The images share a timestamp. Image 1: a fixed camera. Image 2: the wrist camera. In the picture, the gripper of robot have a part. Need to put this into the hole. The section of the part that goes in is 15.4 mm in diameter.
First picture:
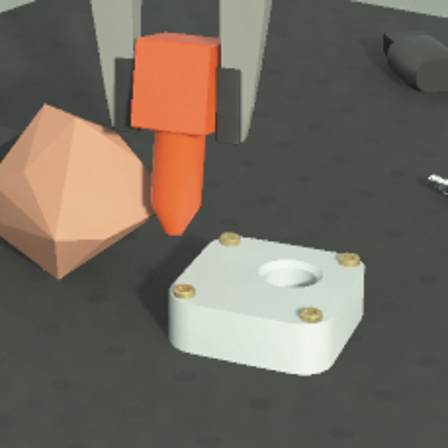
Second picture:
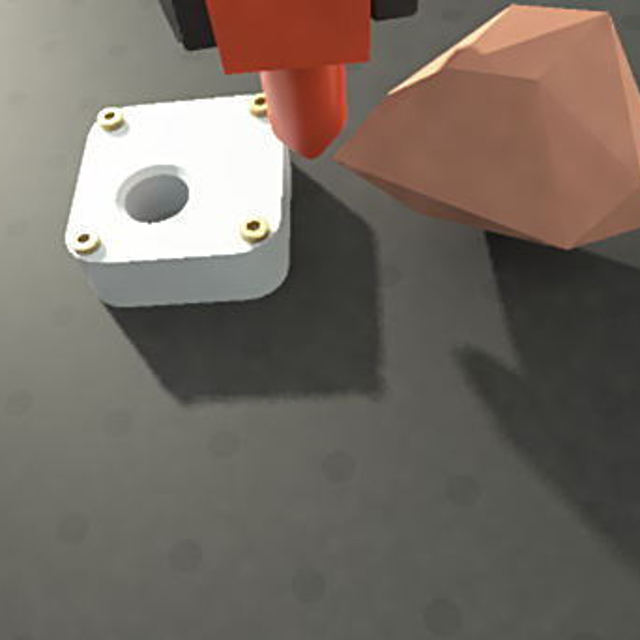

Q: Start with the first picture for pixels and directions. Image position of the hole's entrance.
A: [290, 273]
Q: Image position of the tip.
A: [173, 233]
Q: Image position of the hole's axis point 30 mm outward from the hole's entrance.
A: [292, 180]
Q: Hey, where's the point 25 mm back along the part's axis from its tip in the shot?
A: [178, 152]
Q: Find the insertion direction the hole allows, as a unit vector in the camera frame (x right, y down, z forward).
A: [0.02, 0.96, 0.27]
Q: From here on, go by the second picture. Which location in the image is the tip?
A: [311, 149]
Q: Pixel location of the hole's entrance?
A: [154, 193]
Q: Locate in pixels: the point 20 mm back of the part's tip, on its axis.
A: [303, 75]
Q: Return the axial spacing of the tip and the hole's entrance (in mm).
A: 7.2
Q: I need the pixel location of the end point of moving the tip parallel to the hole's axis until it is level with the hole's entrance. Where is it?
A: [314, 176]
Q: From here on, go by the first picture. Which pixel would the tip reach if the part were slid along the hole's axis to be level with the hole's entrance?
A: [173, 254]
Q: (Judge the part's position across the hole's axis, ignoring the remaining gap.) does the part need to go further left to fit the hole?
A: no
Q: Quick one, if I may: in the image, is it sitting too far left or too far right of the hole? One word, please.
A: left
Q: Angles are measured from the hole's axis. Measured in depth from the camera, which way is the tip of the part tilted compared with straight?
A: Toward the camera
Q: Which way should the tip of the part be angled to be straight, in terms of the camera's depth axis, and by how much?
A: Away from the camera, 11°
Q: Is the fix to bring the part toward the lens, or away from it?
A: Toward the lens, 10.5 mm.
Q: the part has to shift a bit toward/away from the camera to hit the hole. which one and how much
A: toward, 10.5 mm
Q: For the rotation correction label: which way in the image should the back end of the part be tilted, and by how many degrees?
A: Left, 3°
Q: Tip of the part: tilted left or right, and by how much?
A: Left by 3°
